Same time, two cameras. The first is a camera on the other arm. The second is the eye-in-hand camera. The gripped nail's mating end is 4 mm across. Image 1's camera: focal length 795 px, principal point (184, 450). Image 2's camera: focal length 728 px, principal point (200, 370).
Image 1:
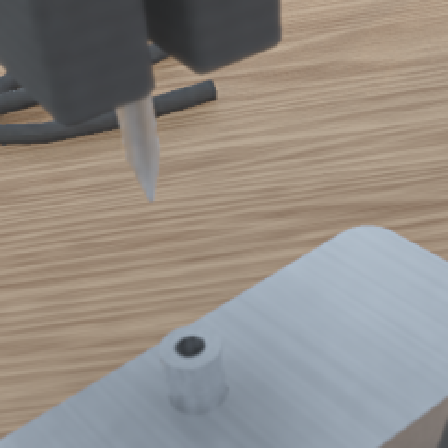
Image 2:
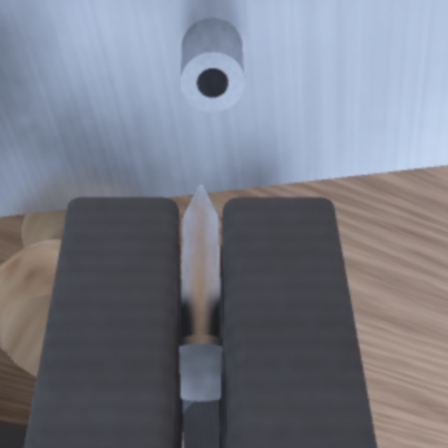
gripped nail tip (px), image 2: (200, 186)
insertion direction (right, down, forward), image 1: [0.12, 0.63, 0.76]
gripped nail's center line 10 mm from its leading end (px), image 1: (137, 121)
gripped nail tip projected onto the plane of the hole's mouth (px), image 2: (200, 78)
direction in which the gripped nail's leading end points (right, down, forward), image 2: [0.00, -0.78, 0.62]
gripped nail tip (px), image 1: (151, 200)
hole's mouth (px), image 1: (190, 346)
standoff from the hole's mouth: 24.1 mm
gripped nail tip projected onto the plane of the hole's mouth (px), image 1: (177, 348)
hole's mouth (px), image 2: (212, 83)
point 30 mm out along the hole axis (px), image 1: (158, 152)
